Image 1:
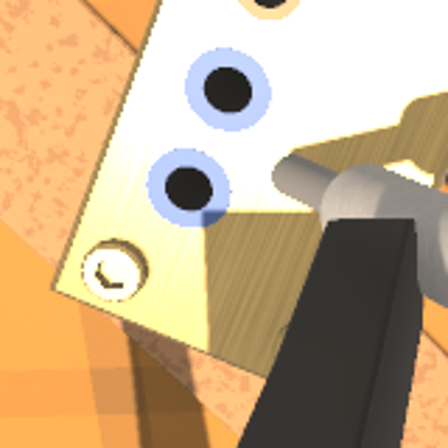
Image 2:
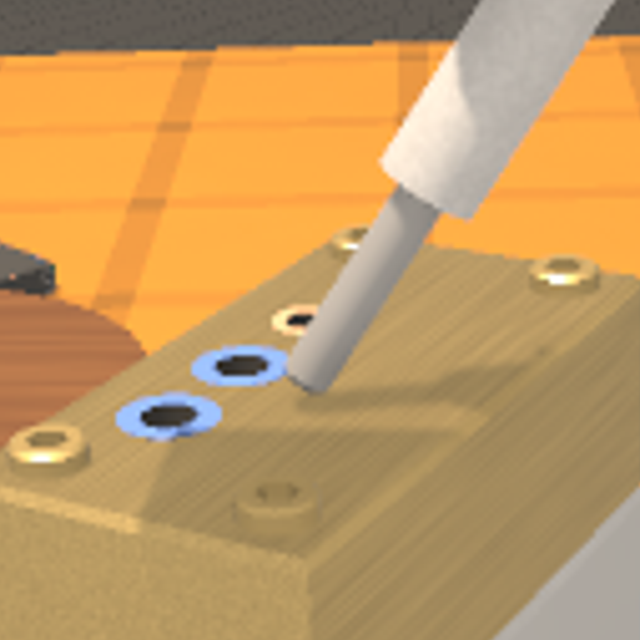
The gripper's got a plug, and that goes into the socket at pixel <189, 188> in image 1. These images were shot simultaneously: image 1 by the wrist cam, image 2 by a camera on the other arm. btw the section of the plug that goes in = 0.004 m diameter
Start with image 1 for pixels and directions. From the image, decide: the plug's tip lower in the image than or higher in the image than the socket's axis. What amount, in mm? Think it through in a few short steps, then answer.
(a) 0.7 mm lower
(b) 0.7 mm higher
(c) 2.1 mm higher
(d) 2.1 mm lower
Leading end at [289, 173], socket at [189, 188]
Gap along the axis ≈ 1.9 mm
Pushed straight in, it lands at [293, 167]
Its miss has a component of 20.8 px toward the top of the picture
Scale that way ≈ 9.92 px/mm
Offset = 20.8 / 9.92 = 2.1 mm
Answer: c
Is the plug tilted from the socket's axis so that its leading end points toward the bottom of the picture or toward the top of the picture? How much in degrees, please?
Down, 5 deg
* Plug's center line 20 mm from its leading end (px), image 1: [374, 214]
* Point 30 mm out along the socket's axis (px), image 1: [87, 307]
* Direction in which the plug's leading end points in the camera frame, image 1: [-0.55, -0.20, 0.81]
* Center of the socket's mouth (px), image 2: [168, 416]
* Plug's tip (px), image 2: [302, 382]
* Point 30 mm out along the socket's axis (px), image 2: [143, 35]
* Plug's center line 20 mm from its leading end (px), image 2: [440, 166]
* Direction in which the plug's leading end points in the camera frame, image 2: [-0.50, 0.81, 0.30]
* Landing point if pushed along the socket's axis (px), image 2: [303, 405]
